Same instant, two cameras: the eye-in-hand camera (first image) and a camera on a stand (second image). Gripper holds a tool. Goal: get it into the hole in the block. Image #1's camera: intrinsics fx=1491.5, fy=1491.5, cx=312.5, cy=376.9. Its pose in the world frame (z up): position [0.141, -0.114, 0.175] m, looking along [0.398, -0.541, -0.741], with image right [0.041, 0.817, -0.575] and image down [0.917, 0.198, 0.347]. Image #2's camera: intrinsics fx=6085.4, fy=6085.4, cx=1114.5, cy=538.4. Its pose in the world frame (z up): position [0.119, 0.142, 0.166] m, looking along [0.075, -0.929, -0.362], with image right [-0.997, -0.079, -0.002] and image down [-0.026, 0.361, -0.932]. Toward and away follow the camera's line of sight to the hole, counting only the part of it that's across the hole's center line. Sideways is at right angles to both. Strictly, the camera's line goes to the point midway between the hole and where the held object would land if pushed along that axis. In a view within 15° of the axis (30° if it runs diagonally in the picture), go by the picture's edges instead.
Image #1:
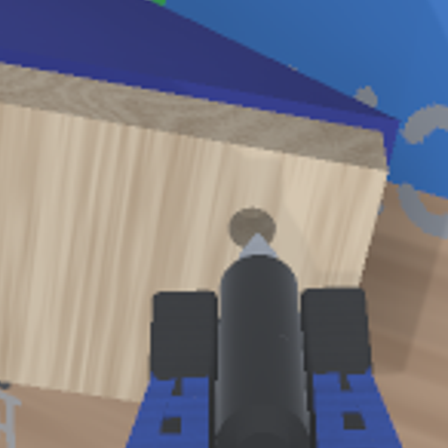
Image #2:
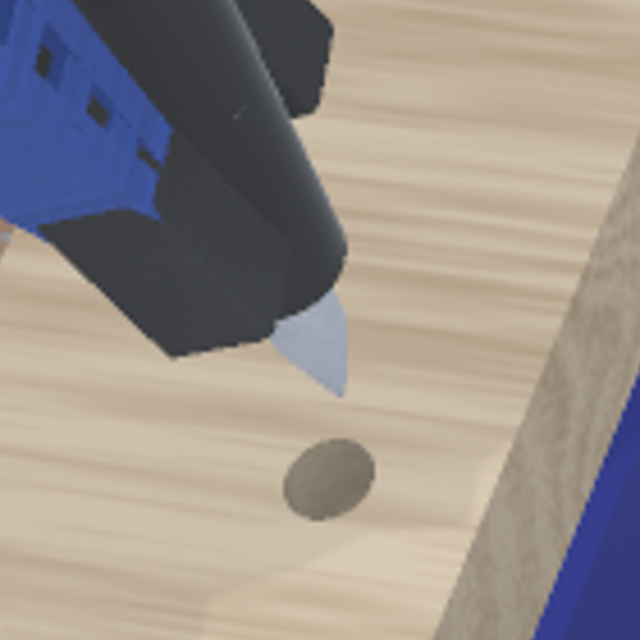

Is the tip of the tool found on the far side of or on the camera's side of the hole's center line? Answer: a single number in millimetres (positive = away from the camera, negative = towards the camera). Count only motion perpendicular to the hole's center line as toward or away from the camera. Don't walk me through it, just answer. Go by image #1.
-5.1
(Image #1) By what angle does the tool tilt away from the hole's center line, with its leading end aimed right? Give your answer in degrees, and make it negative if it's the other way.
-0.7
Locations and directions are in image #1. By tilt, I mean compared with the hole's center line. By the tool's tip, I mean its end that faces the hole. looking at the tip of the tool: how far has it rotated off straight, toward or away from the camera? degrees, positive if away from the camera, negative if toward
+4.0°
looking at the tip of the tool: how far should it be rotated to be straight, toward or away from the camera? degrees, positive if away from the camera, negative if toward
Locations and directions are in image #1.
-4.0°
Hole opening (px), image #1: [252, 229]
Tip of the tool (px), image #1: [257, 236]
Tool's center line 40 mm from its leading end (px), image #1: [261, 394]
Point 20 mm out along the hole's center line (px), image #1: [251, 304]
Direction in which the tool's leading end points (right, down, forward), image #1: [-0.04, -0.50, 0.87]
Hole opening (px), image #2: [329, 479]
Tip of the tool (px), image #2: [340, 392]
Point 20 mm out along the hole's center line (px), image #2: [225, 312]
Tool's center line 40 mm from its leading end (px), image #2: [160, 30]
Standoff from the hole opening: 11.5 mm
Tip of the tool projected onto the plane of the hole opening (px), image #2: [397, 486]
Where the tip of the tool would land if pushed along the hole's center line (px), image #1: [257, 195]
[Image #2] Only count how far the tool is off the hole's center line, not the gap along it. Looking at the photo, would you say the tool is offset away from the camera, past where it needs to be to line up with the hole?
No
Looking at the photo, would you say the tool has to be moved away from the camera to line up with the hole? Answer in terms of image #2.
Yes
